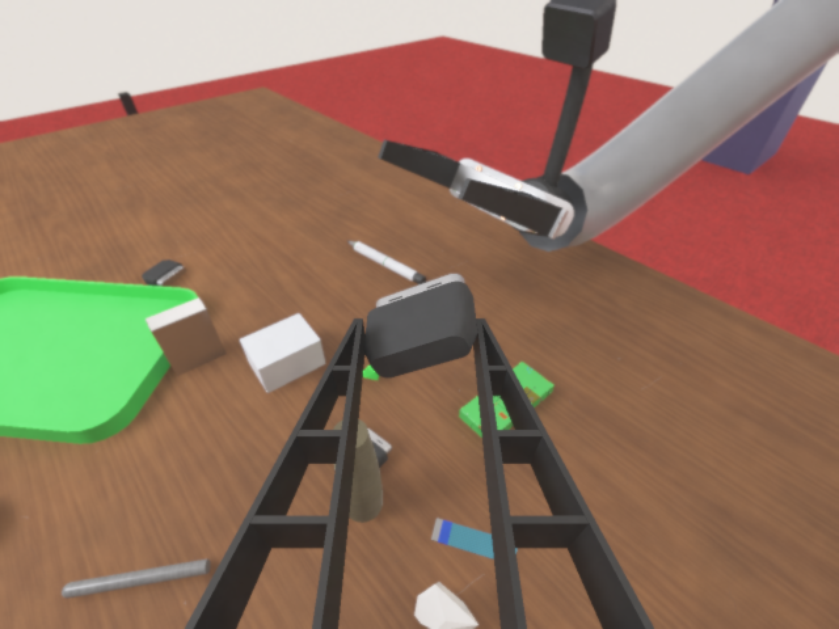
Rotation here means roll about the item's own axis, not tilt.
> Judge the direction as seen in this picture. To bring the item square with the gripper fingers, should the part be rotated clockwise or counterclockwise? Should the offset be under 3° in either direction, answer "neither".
Clockwise
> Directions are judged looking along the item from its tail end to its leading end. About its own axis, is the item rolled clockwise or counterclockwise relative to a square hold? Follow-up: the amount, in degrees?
Counterclockwise, 25°
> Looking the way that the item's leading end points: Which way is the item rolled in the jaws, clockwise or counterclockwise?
Counterclockwise
